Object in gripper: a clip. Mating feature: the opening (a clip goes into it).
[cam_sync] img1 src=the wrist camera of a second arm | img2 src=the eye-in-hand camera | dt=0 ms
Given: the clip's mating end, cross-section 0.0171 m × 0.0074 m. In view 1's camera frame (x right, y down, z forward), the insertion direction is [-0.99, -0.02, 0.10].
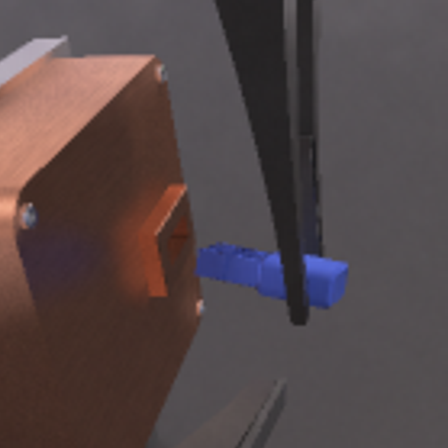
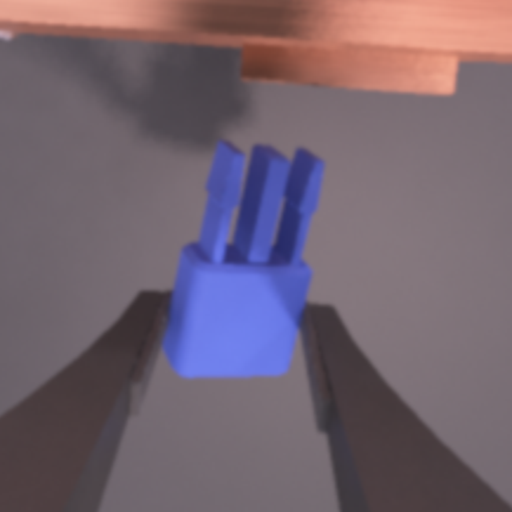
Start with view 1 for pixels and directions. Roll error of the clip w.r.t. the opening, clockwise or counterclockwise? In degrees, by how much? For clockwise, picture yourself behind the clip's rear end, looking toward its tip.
24 degrees clockwise
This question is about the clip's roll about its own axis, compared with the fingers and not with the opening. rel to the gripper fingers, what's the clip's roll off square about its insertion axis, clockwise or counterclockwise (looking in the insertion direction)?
clockwise
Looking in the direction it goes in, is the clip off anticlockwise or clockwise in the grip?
clockwise
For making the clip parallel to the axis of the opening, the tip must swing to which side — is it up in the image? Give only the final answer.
No
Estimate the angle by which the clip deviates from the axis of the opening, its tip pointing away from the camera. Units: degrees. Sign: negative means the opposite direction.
3
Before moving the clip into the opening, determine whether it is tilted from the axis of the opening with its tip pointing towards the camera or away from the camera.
Away
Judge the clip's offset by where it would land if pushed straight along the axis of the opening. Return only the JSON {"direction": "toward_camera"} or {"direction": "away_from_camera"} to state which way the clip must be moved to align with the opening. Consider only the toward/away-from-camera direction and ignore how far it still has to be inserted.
{"direction": "away_from_camera"}
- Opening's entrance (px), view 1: [178, 239]
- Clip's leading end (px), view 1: [207, 258]
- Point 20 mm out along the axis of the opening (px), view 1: [246, 240]
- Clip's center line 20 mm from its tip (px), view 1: [275, 272]
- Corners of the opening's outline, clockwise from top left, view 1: [184, 212], [188, 236], [171, 267], [166, 242]
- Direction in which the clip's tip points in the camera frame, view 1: [-0.97, -0.20, 0.14]
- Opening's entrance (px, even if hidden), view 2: [338, 85]
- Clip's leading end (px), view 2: [271, 150]
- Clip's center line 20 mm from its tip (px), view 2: [245, 266]
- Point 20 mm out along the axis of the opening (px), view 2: [326, 213]
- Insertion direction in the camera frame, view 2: [0.07, -0.98, -0.17]
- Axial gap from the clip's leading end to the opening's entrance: 0.0108 m
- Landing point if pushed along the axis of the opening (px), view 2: [277, 81]
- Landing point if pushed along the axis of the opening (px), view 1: [169, 257]
